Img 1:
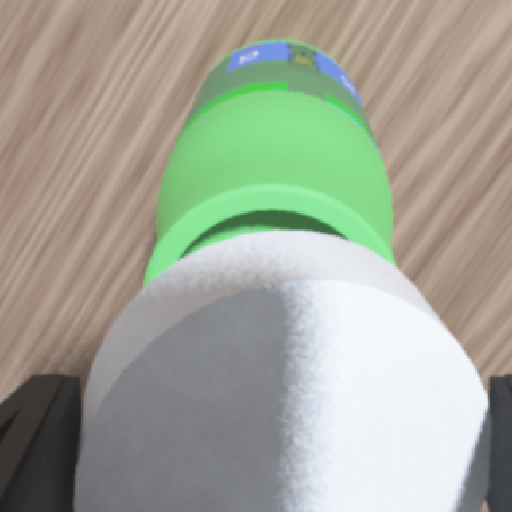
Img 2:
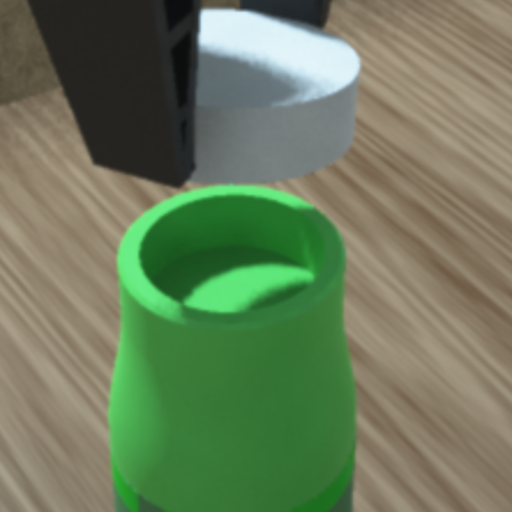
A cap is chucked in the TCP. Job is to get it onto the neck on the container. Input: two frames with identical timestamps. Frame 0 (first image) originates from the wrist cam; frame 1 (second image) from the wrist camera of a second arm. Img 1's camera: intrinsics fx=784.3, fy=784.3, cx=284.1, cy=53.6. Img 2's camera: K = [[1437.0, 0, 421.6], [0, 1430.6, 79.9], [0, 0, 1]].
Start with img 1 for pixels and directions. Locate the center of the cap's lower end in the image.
[272, 404]
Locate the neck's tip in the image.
[271, 310]
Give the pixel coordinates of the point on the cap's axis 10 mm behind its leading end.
[287, 455]
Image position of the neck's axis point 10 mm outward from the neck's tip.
[270, 345]
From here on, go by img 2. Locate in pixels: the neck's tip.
[232, 249]
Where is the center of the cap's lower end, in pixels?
[222, 127]
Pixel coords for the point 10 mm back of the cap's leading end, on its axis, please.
[224, 76]
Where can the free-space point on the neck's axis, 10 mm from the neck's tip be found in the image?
[232, 207]
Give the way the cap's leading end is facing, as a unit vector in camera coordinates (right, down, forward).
[-0.10, 0.92, 0.37]
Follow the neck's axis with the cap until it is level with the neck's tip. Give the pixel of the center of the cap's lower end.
[223, 245]
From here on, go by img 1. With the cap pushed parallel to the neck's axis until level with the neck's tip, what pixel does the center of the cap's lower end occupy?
[275, 297]
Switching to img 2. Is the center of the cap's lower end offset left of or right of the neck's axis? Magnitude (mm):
1.8 mm left
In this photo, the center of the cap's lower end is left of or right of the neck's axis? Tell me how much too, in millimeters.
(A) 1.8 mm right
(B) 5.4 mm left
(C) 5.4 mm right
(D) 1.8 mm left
D
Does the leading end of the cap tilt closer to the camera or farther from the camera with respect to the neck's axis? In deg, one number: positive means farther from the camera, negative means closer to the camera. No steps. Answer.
-10
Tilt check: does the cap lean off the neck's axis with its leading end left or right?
Left
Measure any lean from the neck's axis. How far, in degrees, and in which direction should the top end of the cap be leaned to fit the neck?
3° to the left
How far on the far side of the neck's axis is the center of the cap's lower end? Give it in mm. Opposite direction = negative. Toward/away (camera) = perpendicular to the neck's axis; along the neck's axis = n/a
1.5
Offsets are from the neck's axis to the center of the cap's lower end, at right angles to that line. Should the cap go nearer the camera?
Yes
